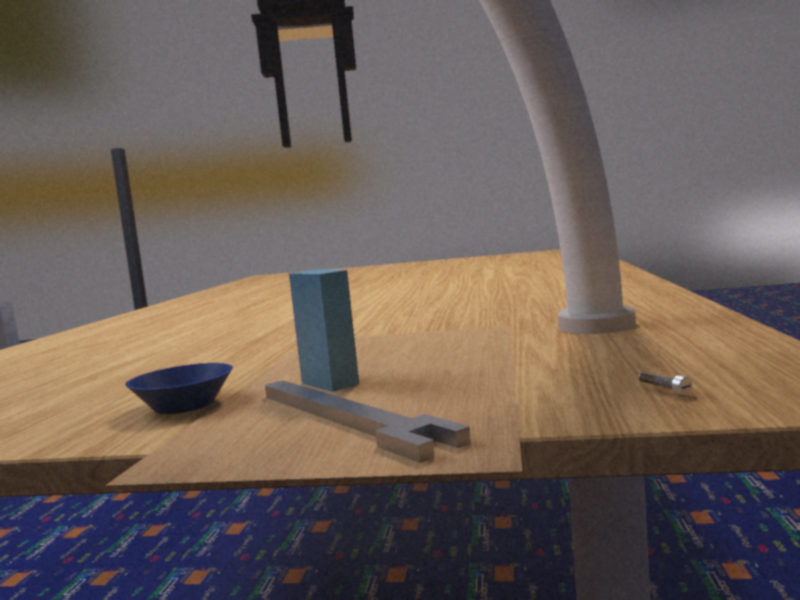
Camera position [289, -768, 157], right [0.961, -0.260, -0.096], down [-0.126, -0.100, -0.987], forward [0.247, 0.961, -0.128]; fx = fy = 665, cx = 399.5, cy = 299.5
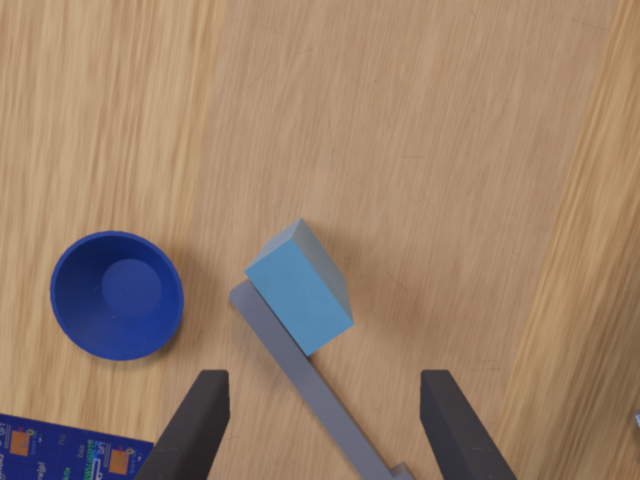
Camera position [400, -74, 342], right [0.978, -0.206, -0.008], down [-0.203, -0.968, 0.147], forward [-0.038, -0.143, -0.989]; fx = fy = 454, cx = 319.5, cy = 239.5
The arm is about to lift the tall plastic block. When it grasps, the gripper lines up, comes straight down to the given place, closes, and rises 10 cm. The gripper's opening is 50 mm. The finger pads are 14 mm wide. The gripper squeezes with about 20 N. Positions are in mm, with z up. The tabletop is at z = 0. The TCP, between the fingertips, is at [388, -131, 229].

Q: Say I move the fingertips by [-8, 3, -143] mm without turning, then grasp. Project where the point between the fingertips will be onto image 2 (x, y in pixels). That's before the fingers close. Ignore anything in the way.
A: [309, 271]

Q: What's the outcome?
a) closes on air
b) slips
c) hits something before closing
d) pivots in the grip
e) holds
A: c

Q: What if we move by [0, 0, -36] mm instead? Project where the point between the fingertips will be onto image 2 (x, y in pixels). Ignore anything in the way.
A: [324, 341]
